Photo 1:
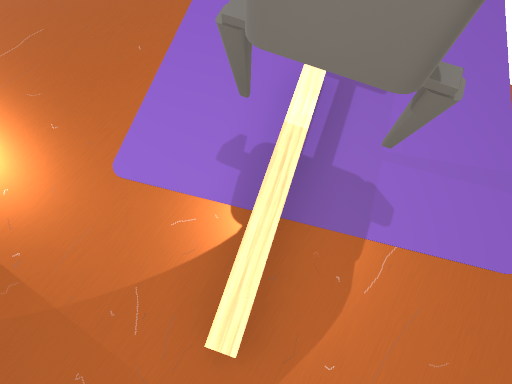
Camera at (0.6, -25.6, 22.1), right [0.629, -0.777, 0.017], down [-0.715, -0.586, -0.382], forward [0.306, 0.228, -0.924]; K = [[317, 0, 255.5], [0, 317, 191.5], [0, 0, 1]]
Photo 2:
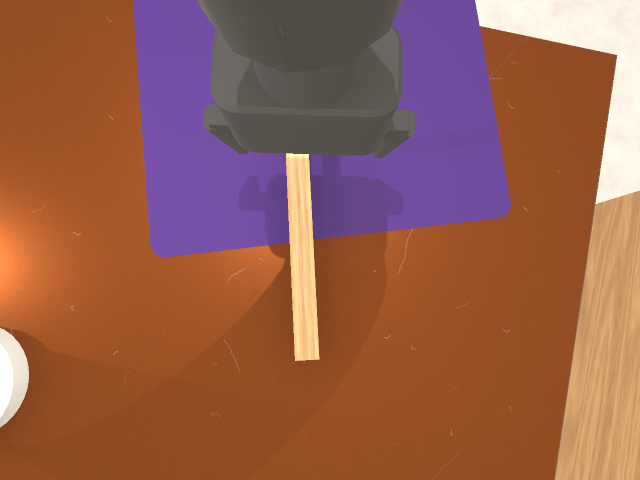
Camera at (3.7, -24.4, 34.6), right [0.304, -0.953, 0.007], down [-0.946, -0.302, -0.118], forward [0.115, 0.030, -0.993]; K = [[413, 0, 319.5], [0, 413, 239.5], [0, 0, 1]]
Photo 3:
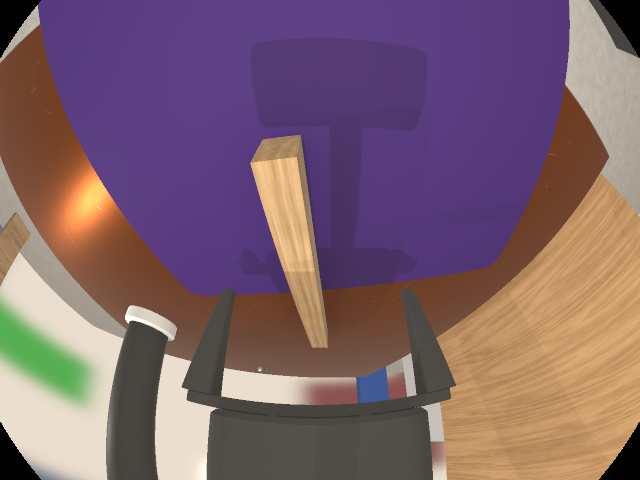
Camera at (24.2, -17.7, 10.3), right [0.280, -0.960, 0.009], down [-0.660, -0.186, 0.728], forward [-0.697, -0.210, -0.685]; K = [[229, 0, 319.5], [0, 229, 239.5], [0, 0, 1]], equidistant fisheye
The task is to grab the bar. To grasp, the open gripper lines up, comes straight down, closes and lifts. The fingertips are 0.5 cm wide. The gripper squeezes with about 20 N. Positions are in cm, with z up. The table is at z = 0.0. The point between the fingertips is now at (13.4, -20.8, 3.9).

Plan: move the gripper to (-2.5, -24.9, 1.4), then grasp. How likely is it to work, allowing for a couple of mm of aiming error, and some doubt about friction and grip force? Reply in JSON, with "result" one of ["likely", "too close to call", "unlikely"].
{"result": "unlikely"}
